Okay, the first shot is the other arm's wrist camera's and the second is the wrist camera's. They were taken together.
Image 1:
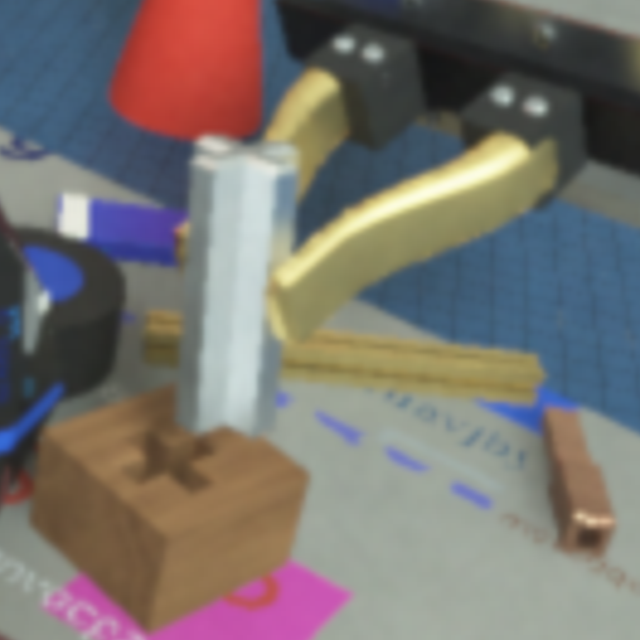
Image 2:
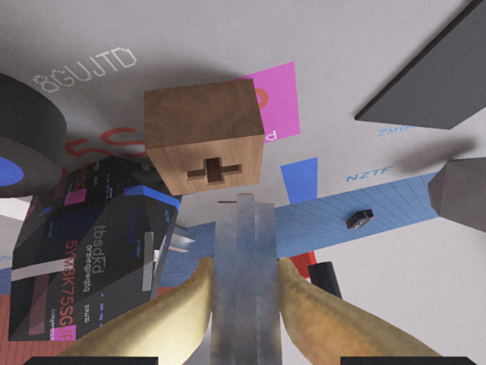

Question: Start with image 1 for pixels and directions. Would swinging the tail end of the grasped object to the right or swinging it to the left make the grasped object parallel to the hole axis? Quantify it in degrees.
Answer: 7° right
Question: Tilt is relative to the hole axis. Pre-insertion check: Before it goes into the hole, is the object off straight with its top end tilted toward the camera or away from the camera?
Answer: Its top end is tilted 6° away from the camera.
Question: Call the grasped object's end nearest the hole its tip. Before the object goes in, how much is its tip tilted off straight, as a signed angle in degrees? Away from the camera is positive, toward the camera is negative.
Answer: -6°
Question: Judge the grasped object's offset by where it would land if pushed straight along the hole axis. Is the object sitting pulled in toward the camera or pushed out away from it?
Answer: Pulled in toward the camera, 5.2 mm.
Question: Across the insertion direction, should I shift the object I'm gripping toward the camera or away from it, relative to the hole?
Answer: I should shift it away from the camera.
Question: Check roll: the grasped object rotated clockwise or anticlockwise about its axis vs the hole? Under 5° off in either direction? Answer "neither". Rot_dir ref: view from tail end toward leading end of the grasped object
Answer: neither
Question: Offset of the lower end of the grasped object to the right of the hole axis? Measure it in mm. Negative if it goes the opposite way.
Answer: 9.4
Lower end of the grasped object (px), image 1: (225, 418)
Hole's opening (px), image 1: (168, 456)
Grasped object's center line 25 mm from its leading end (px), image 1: (234, 299)
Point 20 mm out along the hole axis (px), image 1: (184, 373)
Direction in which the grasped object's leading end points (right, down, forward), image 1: [-0.10, 0.90, 0.42]
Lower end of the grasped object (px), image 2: (245, 202)
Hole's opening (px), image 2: (213, 172)
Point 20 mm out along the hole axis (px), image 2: (218, 221)
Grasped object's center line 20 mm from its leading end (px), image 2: (245, 258)
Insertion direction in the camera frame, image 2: [-0.15, -0.90, 0.41]
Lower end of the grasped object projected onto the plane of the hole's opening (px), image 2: (239, 166)
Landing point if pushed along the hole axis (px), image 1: (212, 480)
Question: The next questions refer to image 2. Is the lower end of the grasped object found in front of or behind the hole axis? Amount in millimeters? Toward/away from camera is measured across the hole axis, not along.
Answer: 2.3 mm in front
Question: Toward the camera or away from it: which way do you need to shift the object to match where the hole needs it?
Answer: Away
